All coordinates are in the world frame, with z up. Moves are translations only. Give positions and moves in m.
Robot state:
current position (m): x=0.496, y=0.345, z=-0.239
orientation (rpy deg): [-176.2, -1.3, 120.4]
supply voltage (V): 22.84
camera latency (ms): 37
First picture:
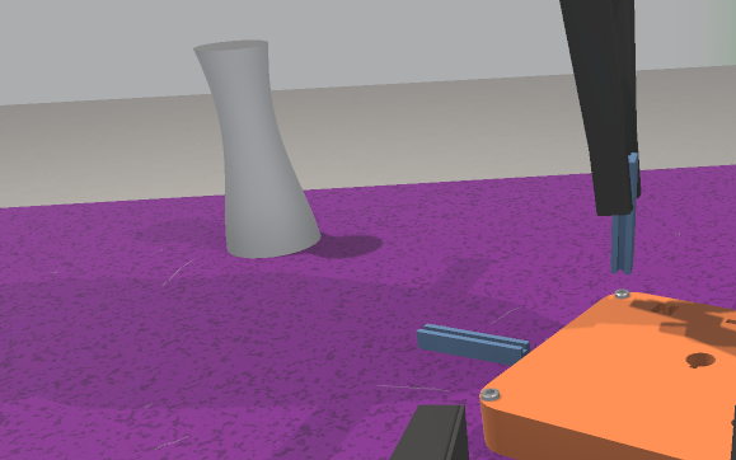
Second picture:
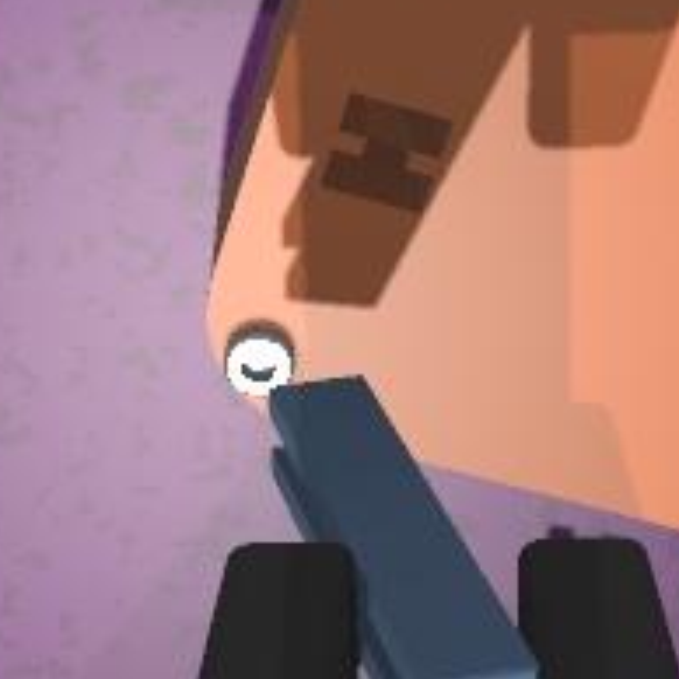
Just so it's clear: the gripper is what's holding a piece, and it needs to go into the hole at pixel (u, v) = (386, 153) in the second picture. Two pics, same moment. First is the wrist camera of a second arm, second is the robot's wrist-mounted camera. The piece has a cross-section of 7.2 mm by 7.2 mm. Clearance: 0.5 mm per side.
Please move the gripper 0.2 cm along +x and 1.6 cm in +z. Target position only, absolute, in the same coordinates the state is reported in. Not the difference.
x=0.498, y=0.345, z=-0.223
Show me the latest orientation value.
[-176.2, -1.3, 120.4]
